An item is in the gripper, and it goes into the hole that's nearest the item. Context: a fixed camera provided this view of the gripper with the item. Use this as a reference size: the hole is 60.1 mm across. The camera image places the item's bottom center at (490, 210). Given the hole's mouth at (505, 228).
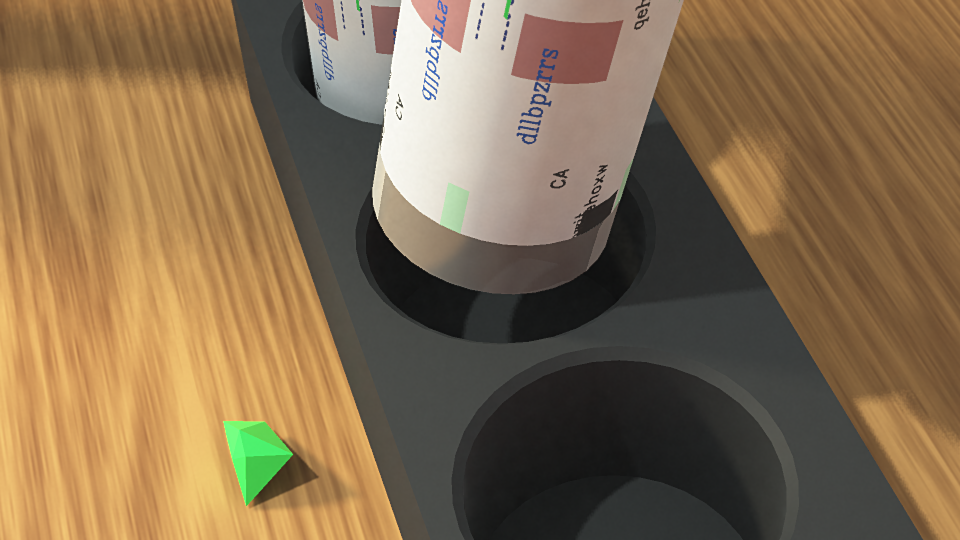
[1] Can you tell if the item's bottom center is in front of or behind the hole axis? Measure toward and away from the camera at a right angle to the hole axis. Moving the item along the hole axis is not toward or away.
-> In front
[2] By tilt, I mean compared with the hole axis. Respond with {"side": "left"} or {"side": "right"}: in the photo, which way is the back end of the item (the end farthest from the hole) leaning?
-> {"side": "right"}
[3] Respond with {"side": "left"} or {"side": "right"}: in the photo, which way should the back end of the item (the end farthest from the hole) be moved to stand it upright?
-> {"side": "left"}
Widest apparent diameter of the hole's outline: 281 px
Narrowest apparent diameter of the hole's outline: 203 px
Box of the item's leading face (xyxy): [381, 135, 598, 292]
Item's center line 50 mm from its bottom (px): (534, 23)
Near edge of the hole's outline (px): (510, 336)
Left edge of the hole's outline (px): (365, 234)
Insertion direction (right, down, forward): [0.04, 0.67, 0.74]
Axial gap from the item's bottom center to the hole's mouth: 7 mm
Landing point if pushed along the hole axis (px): (491, 231)
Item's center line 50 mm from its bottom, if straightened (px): (482, 23)
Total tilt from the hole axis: 11°
